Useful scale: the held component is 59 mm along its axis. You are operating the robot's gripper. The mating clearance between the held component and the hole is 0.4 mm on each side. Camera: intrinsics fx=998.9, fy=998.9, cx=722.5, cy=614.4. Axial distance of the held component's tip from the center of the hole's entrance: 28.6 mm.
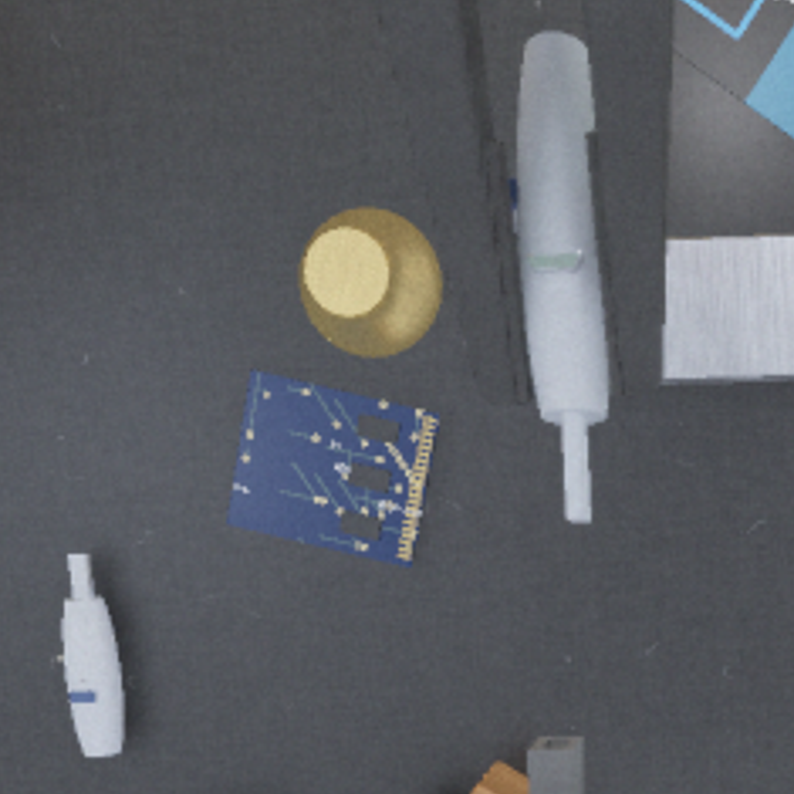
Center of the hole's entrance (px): (556, 743)
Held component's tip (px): (578, 520)
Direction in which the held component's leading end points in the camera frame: [0.05, 1.00, -0.01]
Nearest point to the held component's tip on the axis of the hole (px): (552, 520)
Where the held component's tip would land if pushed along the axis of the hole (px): (581, 743)
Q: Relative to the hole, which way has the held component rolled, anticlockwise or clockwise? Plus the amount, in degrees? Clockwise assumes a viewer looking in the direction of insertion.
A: Can't tell exactly from this view: somewhere between 11° clockwise and 29° anticlockwise. I'd look again from closer, or from another side.
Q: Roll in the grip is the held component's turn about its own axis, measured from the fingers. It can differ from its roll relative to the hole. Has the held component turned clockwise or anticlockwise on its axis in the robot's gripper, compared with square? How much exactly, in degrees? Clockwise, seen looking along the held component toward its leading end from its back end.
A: Can't tell exactly from this view: somewhere between 21° clockwise and 19° anticlockwise. A closer look or another angle would help.
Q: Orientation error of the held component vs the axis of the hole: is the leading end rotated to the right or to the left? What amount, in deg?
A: Right, 2°
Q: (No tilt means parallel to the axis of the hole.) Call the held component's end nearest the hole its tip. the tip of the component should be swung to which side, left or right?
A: left
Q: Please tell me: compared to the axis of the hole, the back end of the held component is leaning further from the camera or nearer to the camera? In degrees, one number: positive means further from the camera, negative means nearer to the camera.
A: 6
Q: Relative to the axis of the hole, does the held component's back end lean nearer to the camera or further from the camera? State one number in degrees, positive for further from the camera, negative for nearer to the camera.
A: 6
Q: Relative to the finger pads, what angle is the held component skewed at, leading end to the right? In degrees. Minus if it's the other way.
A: 0
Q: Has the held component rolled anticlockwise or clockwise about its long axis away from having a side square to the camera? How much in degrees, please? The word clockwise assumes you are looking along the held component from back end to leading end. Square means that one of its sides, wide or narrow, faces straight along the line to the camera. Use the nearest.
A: Can't tell exactly from this view: somewhere between 34° clockwise and 5° anticlockwise. A closer look or another angle would help.
